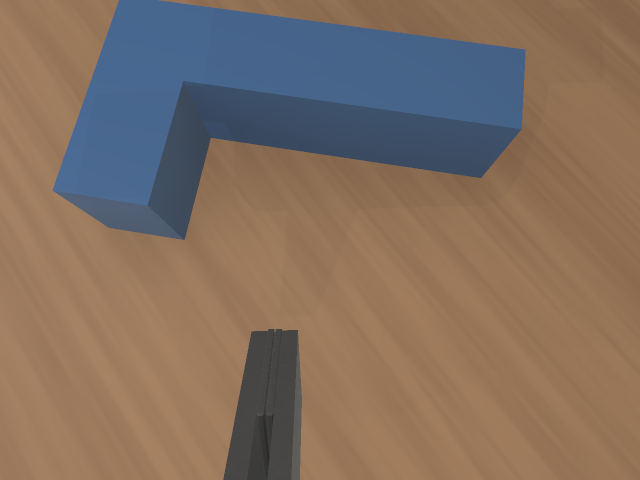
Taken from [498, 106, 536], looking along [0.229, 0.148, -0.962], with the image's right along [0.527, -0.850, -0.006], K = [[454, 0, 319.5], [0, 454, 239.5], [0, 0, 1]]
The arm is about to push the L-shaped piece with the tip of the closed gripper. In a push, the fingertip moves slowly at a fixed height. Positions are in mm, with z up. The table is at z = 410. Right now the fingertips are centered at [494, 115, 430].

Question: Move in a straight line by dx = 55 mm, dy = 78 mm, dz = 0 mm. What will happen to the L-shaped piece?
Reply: It slides, and turns clockwise by about 35° (seen from above).

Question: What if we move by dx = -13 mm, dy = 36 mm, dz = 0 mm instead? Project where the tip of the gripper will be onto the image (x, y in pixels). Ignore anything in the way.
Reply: [114, 328]

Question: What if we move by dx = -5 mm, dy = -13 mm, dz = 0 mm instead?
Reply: [312, 416]

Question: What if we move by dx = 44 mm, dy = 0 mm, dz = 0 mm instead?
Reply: [375, 206]
